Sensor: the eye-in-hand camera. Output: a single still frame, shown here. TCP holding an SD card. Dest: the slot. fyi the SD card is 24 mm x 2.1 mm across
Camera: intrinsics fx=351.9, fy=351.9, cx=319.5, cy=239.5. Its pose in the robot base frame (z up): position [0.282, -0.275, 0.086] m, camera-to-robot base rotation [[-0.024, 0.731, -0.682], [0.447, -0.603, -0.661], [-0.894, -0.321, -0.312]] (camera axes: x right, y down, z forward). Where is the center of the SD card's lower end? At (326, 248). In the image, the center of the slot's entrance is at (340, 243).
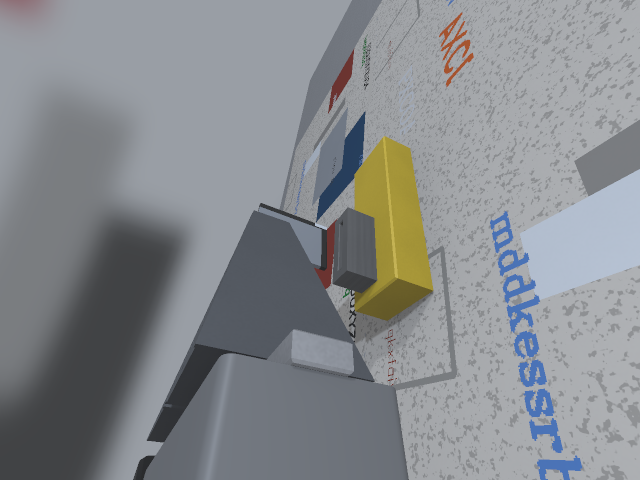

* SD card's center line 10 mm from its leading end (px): (305, 240)
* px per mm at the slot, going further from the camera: 0.9
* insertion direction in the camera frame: [0.89, 0.32, 0.31]
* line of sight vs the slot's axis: 68 degrees
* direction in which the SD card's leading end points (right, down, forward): [0.89, 0.32, 0.31]
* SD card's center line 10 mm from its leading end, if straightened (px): (305, 240)
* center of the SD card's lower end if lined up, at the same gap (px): (332, 241)
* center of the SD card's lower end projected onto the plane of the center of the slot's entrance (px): (333, 250)
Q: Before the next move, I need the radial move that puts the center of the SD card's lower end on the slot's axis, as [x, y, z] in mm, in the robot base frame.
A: [1.1, 6.3, 0.0]
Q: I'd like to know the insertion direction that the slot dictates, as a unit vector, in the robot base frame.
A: [0.00, 0.00, -1.00]
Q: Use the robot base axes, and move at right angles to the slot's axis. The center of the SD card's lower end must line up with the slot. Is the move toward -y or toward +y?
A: +y
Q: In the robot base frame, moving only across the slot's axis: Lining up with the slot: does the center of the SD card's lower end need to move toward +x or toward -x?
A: +x
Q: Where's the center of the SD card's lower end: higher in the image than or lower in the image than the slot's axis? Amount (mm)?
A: 3.8 mm lower
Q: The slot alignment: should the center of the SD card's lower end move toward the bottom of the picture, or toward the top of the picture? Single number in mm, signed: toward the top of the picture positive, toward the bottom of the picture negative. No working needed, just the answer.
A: 3.8
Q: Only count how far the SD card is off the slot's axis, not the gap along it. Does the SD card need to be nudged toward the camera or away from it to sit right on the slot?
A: Toward it
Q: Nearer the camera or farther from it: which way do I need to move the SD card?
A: Nearer the camera.
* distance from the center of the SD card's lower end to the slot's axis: 6.4 mm
